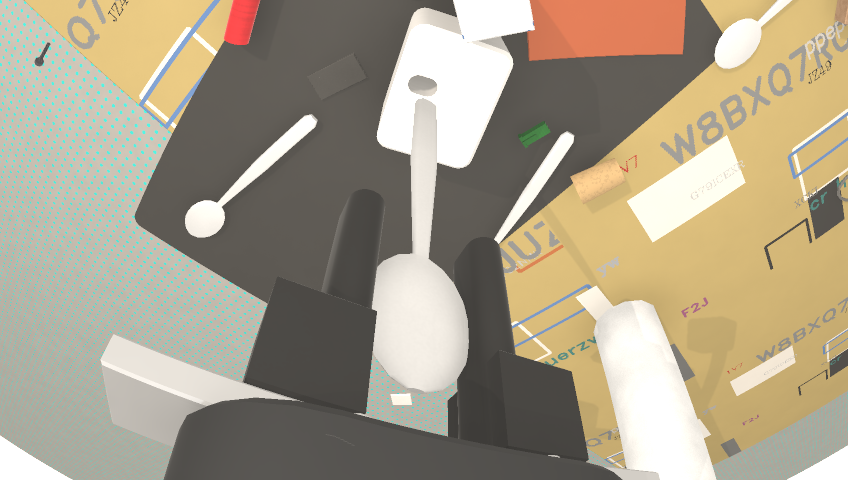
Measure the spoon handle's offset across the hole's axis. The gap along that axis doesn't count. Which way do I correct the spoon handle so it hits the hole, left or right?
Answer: left
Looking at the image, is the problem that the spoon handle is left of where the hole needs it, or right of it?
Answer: It's right of it.
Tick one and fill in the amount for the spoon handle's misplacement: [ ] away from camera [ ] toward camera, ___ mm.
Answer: Toward camera, 2 mm
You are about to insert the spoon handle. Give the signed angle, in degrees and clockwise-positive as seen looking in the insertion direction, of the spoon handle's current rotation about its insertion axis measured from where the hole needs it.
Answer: +8°
